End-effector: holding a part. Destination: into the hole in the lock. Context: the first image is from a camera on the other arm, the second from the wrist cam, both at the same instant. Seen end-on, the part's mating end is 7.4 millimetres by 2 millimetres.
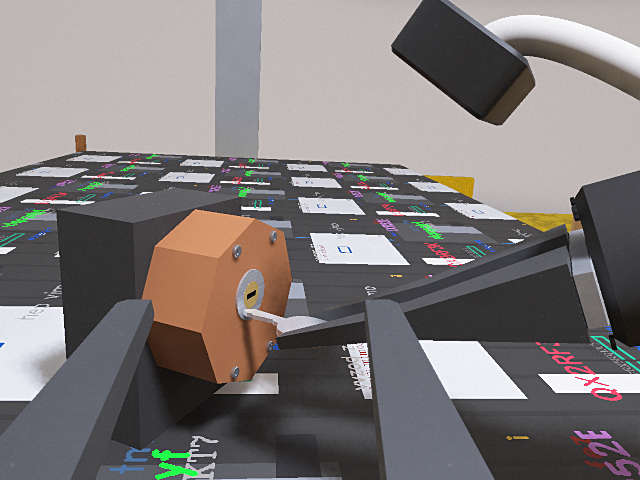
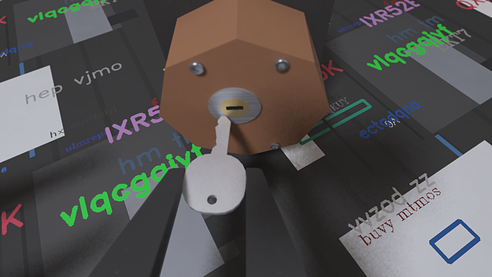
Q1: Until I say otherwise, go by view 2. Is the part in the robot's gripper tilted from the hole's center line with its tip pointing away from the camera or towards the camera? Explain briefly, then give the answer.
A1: If it were straight, the part would be seen about 52° from end-on
It's seen about 55° from end-on
Its tail end leans 55 - 52 = 3° away from the camera, so its tip points towards the camera
=> Towards
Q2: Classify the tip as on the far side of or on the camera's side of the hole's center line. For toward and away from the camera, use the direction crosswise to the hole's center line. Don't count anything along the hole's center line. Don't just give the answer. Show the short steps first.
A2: View 2: tip at (223, 117), hole at (234, 108)
View 1: tip at (244, 311), hole at (251, 294)
Let g be the gap along the axis, d the offset away from view 2's camera, and s the offset to the right in view 2
s ≈ -5.0 mm
In view 2 it looks 4.7 mm out along the axis: 0.77 g + 0.64 d + 0.02 s = 4.7
In view 1 it looks 8.2 mm across the axis (down is positive): 0.96 d - 0.27 s = 8.2
Solving: g = 0.3 mm, d = 7.1 mm
=> Far side
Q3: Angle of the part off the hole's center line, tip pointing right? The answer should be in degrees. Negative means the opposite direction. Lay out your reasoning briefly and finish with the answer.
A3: Tip at (223, 117)
30 mm back along its center line: (216, 174)
If it were straight, that would be at (220, 173)
The difference has a component of 4.4 px left
At about 2.36 px/mm, that's 4.4 / 2.36 = 1.9 mm
Its tail end leans asin(1.9 / 30) = 4° that way, so its tip points right
=> 4
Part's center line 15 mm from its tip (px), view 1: (271, 319)
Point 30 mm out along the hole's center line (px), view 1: (308, 307)
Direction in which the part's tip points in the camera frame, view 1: [-0.88, -0.19, 0.44]
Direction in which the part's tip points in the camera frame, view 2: [0.07, -0.85, 0.52]
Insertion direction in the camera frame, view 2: [0.00, -0.83, 0.55]
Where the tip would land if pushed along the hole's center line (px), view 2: (223, 116)
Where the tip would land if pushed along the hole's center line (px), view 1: (244, 311)
